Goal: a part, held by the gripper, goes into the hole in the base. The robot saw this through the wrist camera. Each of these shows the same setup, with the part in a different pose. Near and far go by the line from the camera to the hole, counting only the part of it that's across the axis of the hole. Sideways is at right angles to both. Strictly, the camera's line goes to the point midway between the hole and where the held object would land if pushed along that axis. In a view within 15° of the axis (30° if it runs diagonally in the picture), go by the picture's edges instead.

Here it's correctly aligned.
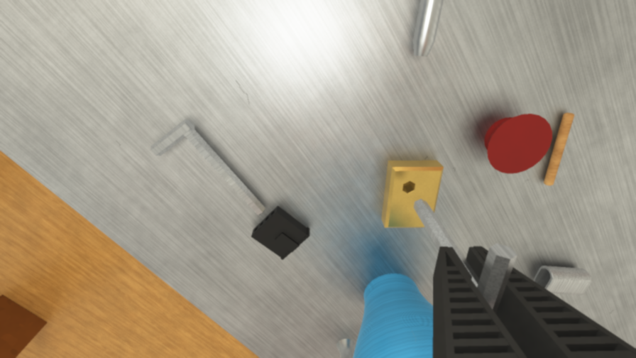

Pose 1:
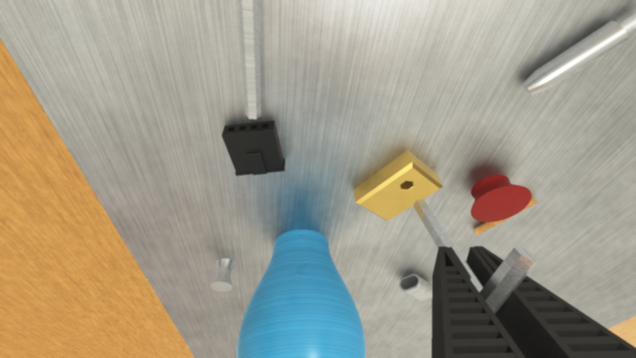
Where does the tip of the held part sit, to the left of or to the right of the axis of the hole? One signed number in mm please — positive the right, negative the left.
3
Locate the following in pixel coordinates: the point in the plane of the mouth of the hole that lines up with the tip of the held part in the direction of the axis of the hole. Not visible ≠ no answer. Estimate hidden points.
(412, 184)
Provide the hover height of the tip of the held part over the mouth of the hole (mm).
16

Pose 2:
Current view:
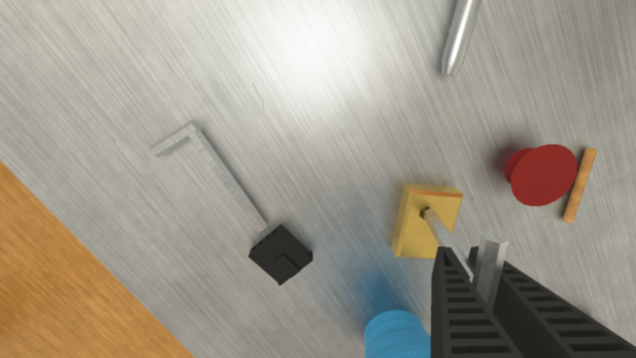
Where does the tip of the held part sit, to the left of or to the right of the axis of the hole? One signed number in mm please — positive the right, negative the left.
1
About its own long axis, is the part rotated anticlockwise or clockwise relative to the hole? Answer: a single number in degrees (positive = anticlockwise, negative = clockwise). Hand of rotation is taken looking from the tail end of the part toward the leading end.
5
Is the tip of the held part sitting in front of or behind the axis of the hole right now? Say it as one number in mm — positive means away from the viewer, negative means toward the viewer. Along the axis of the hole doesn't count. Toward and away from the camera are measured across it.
0
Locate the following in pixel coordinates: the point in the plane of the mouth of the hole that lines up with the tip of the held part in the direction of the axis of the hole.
(428, 211)
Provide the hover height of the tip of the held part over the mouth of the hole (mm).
3

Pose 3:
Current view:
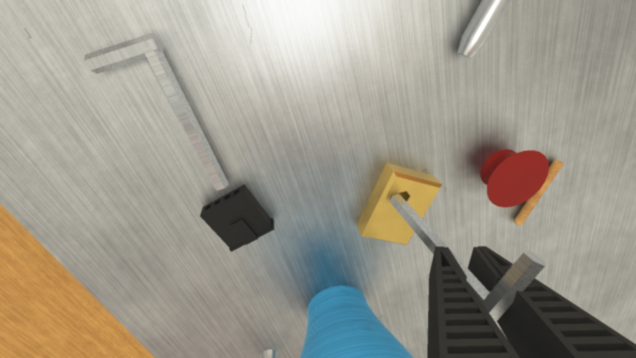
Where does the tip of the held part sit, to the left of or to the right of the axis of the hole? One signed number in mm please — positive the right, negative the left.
-4
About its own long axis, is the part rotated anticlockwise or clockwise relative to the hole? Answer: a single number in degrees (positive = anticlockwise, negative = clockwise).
-1
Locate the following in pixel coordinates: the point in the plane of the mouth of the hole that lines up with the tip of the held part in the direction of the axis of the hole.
(395, 198)
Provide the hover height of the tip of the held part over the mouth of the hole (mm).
1

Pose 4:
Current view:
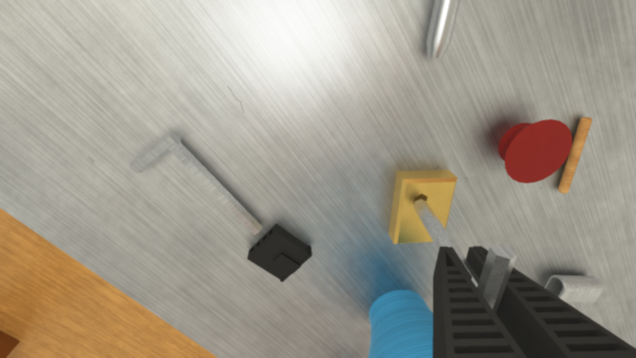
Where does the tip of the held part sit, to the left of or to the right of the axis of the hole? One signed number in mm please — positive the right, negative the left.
-2
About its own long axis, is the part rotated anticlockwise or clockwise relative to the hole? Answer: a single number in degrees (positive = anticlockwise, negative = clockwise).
0
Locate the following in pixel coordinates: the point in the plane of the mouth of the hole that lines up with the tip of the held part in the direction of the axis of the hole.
(417, 201)
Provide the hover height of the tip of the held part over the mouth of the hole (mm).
3

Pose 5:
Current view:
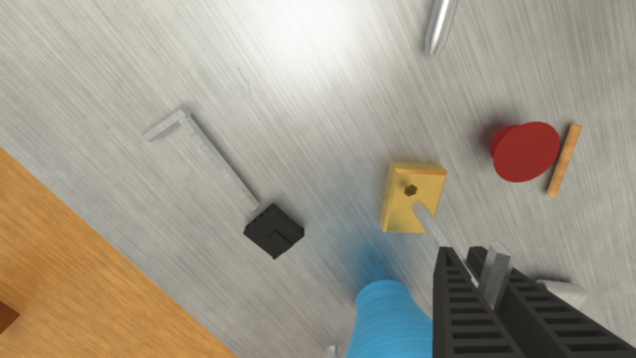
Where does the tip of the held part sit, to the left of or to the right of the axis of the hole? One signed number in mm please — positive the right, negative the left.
-1
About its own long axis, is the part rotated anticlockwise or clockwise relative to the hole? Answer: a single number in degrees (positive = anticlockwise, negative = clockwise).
4
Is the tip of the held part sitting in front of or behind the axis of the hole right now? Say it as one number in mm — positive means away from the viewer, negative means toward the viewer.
2
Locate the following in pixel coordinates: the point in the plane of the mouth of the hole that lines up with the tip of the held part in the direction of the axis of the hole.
(410, 194)
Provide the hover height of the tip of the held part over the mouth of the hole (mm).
14

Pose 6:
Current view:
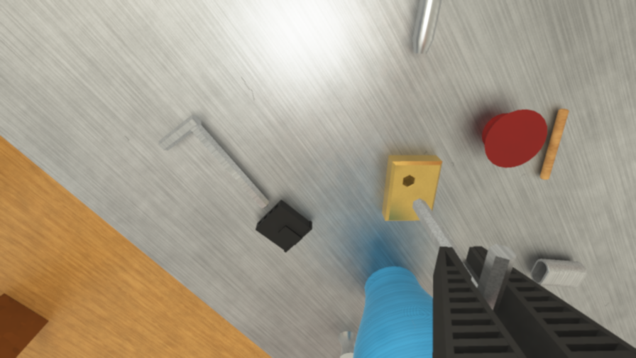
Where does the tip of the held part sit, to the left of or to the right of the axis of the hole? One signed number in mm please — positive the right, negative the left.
-2
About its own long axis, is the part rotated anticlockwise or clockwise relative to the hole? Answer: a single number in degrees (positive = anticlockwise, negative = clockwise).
1
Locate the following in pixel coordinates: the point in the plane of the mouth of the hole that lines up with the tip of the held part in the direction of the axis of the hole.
(404, 182)
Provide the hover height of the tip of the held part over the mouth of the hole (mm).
28

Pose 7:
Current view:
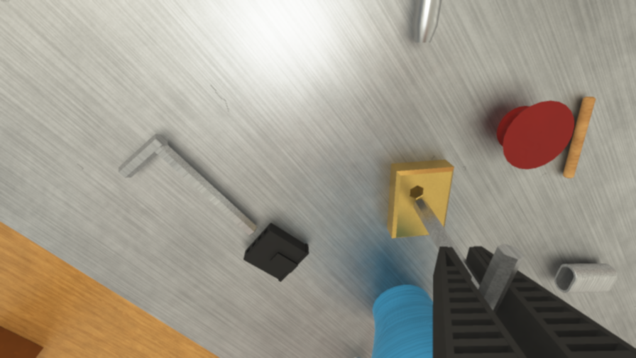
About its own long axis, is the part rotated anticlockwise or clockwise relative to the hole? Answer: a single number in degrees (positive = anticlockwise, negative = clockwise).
-9
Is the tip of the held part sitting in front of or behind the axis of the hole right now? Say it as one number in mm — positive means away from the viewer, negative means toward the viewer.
7
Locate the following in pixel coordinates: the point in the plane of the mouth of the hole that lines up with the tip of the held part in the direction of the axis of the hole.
(419, 203)
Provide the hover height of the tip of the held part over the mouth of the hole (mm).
1
